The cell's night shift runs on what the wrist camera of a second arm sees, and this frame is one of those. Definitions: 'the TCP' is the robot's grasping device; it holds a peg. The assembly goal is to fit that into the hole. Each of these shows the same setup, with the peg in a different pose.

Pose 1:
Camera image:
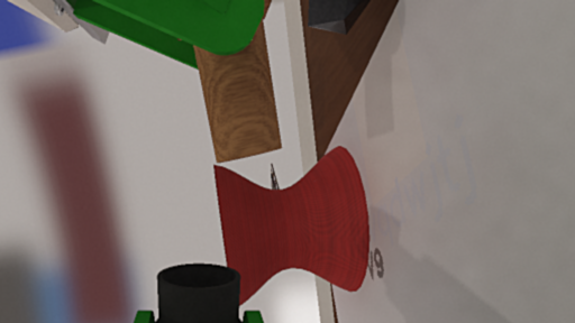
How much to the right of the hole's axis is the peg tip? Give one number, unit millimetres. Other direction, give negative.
13.0
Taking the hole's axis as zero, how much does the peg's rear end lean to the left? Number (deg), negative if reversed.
12
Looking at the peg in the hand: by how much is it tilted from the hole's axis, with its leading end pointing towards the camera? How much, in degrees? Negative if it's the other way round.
3
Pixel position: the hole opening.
(198, 274)
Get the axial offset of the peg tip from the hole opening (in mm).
30.0

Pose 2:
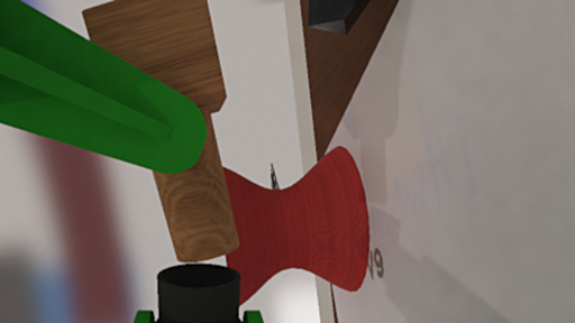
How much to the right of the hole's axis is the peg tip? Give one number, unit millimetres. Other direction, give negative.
2.5
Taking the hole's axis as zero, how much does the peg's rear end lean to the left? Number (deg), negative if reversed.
14
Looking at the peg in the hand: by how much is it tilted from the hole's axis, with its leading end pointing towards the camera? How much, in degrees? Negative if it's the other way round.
0
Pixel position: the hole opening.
(198, 274)
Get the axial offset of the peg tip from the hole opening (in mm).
3.8

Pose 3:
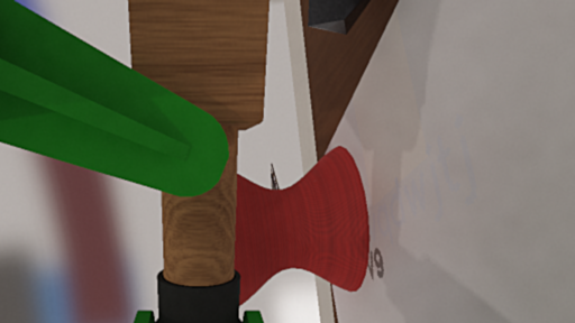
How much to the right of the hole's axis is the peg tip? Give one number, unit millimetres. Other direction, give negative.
0.0
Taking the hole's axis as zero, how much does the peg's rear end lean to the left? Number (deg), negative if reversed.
0
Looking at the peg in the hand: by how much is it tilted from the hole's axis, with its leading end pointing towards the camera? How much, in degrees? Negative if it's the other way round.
0
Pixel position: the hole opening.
(198, 274)
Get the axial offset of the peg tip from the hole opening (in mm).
0.2

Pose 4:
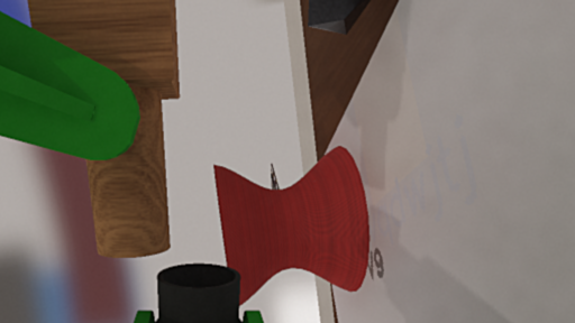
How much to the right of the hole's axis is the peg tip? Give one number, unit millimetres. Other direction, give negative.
-16.7
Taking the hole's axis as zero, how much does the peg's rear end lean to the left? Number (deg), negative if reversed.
2
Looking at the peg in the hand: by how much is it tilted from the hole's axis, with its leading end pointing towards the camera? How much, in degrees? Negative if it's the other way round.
0
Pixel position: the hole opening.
(198, 274)
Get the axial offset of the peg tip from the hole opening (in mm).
7.3

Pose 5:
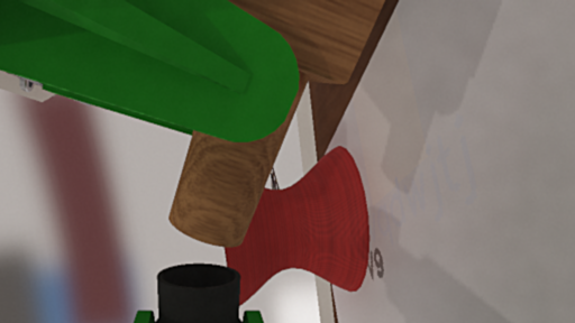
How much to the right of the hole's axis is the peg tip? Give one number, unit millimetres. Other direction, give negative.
1.8
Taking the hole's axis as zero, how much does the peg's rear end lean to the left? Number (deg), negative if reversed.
-18
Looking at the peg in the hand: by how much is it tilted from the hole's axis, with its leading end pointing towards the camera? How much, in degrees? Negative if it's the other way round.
-10
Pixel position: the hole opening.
(198, 274)
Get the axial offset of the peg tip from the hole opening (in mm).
13.8

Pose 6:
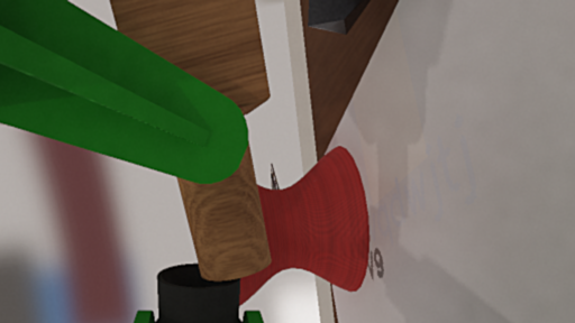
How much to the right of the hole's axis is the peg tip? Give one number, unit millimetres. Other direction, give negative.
9.8
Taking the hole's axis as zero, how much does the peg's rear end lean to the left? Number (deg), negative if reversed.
14
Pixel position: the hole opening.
(198, 274)
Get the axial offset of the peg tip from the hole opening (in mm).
2.4

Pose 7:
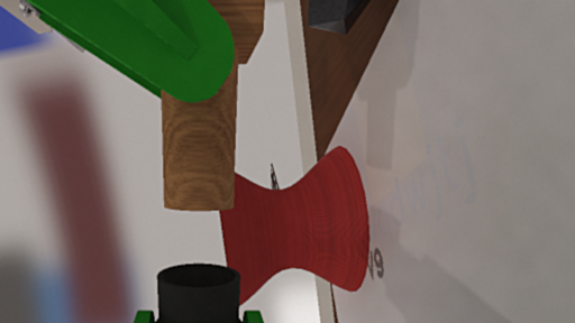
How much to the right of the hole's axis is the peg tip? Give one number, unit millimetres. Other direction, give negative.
0.0
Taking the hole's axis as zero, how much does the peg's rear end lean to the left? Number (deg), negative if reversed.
0
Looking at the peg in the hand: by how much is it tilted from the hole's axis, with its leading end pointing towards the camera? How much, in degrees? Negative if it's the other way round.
1
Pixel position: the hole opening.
(198, 274)
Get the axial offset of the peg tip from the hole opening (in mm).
17.2

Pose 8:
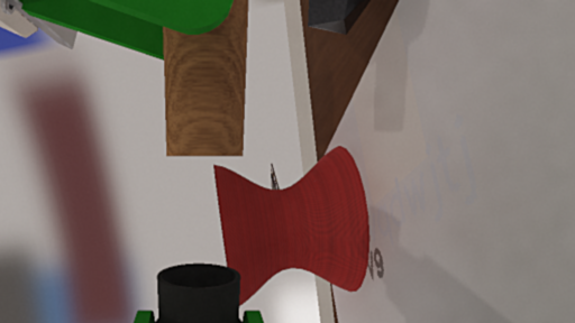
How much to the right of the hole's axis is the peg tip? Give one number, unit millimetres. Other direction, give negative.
1.4
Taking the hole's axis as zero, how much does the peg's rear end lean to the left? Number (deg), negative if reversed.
0
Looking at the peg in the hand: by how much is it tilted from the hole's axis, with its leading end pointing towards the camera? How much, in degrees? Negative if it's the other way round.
1
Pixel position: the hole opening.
(198, 274)
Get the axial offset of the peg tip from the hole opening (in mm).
30.1
